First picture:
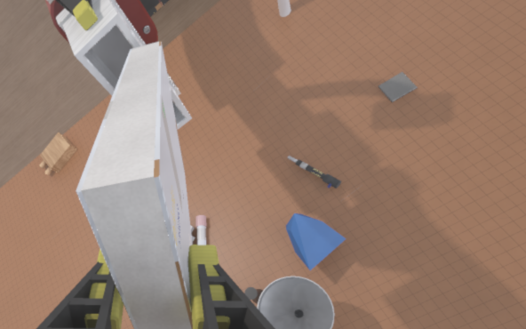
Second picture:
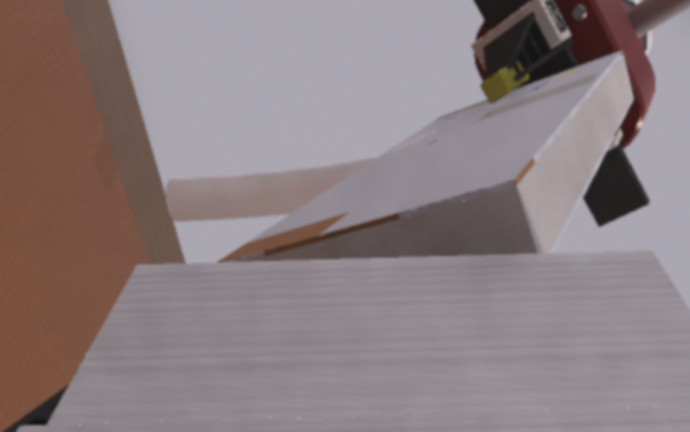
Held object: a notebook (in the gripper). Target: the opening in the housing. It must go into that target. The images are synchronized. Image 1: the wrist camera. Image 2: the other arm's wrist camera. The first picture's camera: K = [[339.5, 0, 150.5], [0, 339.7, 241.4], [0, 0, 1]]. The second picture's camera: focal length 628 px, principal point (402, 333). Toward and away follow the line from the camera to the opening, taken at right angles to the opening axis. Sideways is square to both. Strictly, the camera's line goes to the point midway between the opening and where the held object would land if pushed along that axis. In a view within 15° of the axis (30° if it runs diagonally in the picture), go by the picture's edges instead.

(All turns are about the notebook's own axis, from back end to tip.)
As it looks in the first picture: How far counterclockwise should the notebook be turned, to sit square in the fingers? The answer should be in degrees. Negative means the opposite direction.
-13
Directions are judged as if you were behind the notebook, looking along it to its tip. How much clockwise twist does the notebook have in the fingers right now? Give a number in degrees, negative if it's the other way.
-13
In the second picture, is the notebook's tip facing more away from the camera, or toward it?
toward
